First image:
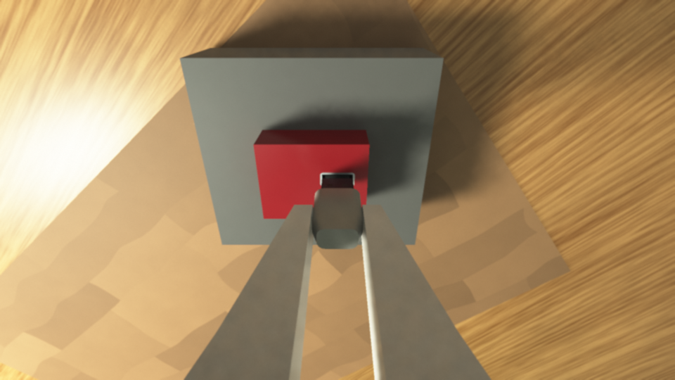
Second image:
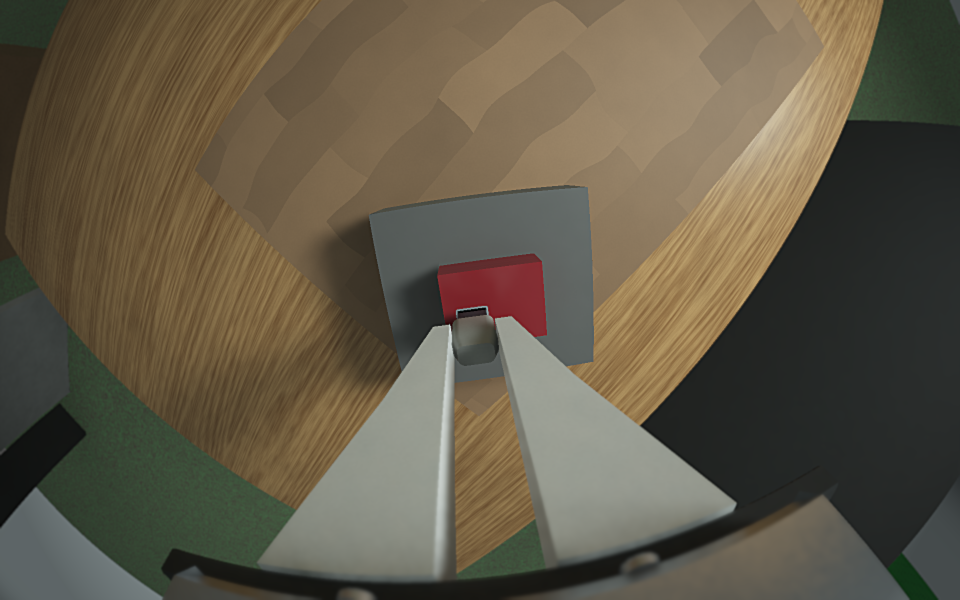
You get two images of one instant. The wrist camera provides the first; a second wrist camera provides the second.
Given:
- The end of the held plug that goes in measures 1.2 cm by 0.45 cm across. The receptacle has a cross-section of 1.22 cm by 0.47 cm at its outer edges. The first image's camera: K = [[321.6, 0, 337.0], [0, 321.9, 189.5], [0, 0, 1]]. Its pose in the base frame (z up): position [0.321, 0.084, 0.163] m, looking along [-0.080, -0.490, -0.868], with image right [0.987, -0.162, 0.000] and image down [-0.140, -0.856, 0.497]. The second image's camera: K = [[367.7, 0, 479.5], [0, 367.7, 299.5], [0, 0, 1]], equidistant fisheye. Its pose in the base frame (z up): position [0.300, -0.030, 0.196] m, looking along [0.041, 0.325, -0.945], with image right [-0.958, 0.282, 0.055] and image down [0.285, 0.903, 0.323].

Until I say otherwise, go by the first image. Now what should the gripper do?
It's lined up and straight, so slide it straight in.
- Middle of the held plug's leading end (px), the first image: (337, 183)
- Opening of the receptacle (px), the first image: (337, 179)
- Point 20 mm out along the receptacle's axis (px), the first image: (337, 207)
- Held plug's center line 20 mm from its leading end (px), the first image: (337, 211)
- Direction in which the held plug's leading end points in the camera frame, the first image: [0.00, -0.50, 0.87]
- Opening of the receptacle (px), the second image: (472, 314)
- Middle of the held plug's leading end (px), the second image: (472, 316)
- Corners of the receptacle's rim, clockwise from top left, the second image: (457, 311), (486, 307), (487, 317), (458, 321)
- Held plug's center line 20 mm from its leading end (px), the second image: (474, 336)
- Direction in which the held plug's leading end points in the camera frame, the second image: [-0.05, -0.32, 0.95]
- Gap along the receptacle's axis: 2.6 mm
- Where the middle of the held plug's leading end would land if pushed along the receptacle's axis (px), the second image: (472, 314)
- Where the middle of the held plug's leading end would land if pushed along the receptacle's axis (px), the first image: (337, 179)
